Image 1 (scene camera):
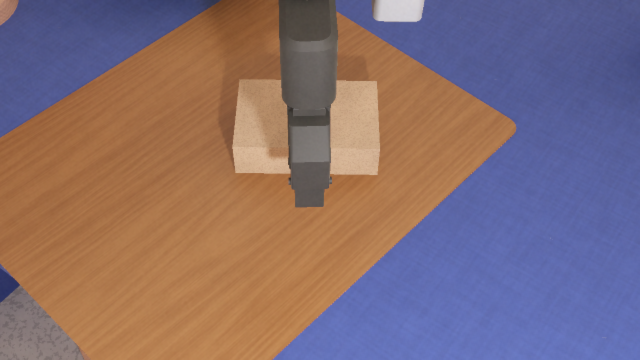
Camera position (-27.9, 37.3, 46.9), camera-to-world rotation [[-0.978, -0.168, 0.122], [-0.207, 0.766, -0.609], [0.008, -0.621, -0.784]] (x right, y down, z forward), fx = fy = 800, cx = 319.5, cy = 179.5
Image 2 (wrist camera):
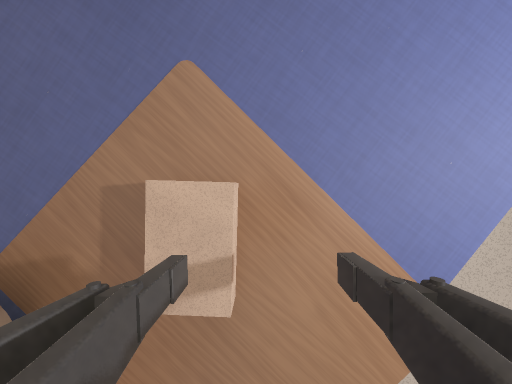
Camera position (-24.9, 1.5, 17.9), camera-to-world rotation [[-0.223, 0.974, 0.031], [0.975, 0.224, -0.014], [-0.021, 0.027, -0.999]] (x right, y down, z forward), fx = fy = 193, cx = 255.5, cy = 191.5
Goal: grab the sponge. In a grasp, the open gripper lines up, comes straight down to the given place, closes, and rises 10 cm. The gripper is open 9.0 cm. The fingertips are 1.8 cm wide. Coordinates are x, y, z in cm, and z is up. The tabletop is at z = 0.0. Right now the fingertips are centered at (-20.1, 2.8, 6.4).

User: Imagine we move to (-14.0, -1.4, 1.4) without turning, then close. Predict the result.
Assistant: It's held firmly, and lifts cleanly.
